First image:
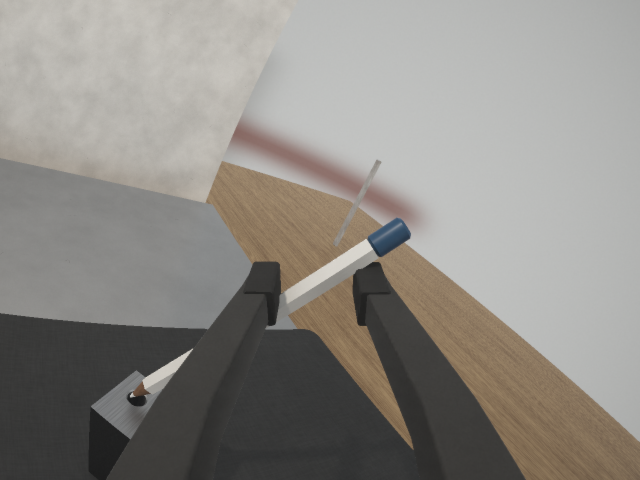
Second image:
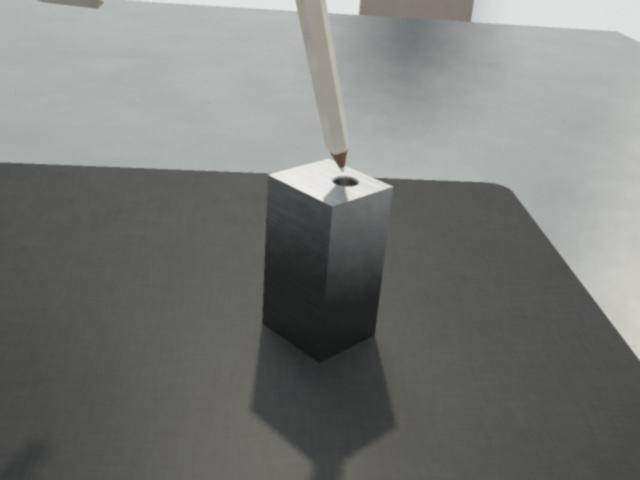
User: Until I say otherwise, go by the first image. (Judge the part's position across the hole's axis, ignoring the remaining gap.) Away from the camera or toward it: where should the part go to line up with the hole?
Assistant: Away from it
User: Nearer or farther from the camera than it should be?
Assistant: nearer
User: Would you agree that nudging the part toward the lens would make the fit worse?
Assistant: Yes
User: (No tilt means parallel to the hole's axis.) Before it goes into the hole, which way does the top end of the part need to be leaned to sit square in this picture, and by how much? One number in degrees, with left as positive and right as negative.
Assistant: 30.9°
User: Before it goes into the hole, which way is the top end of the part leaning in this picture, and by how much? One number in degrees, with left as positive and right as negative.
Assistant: -30.9°
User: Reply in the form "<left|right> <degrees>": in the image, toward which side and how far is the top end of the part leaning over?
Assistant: right 30.9
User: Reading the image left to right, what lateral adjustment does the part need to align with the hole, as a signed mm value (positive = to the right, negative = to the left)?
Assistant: +3.2 mm
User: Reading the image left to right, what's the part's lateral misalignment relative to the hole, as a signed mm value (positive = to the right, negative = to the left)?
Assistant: -3.2 mm
